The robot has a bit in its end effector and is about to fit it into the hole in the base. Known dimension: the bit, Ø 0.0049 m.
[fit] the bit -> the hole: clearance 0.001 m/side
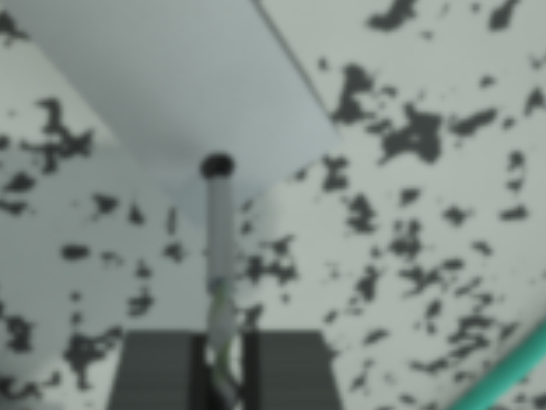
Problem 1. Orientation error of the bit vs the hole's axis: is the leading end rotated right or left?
Right
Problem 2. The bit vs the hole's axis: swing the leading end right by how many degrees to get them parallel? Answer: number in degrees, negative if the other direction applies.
-9
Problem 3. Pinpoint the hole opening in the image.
(217, 167)
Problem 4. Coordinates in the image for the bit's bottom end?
(219, 186)
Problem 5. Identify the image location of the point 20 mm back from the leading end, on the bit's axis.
(221, 260)
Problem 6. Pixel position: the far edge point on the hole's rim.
(221, 181)
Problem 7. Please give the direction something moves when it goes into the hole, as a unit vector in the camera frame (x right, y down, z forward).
[-0.14, -0.57, 0.81]
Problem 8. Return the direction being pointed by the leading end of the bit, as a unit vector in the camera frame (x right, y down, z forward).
[0.00, -0.59, 0.80]
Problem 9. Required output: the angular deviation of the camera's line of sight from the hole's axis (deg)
35
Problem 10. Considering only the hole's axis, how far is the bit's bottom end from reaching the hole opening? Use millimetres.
5.9 mm
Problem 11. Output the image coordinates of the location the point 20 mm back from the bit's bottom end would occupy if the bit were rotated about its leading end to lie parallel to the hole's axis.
(239, 257)
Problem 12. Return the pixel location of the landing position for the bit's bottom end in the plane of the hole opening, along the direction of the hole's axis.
(214, 167)
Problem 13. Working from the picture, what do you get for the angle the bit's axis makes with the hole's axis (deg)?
9
